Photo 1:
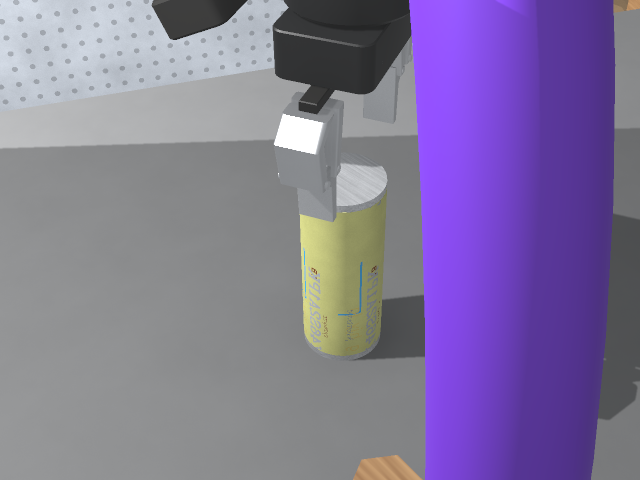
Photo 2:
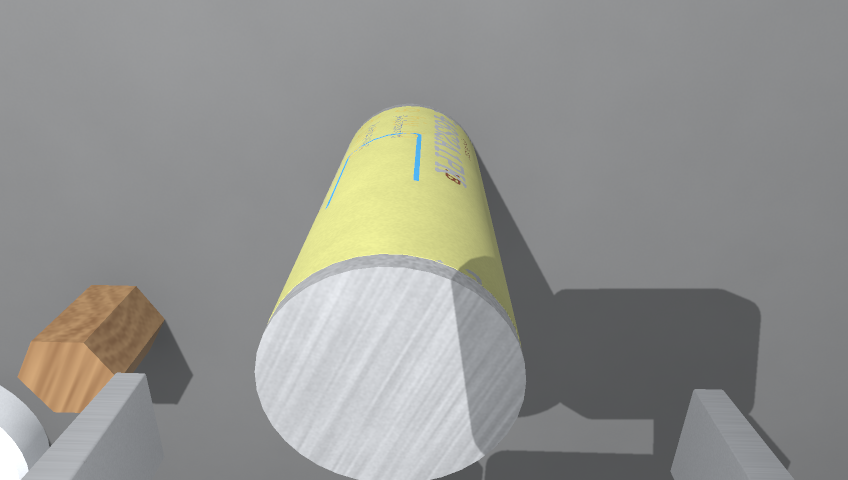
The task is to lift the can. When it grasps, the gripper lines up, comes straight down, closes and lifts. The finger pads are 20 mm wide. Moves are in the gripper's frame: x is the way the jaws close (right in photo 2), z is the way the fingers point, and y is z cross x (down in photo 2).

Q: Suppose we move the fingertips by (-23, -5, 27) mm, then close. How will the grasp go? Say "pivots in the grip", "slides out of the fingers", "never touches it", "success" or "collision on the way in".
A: success
